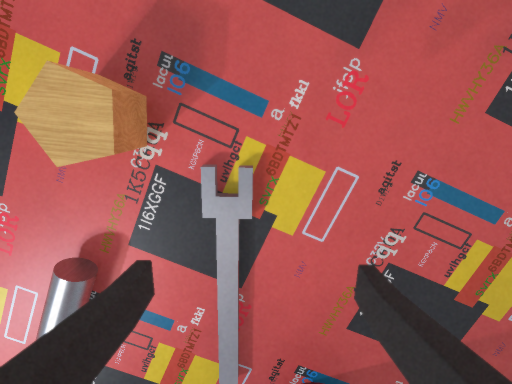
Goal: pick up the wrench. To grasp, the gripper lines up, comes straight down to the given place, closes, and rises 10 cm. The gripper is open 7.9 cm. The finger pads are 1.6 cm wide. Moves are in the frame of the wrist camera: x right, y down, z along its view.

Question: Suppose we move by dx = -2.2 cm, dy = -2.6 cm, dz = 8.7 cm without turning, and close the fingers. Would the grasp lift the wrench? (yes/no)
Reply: yes

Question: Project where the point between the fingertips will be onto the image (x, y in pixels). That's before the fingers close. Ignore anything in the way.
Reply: (223, 203)

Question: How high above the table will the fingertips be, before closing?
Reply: 0.6 cm
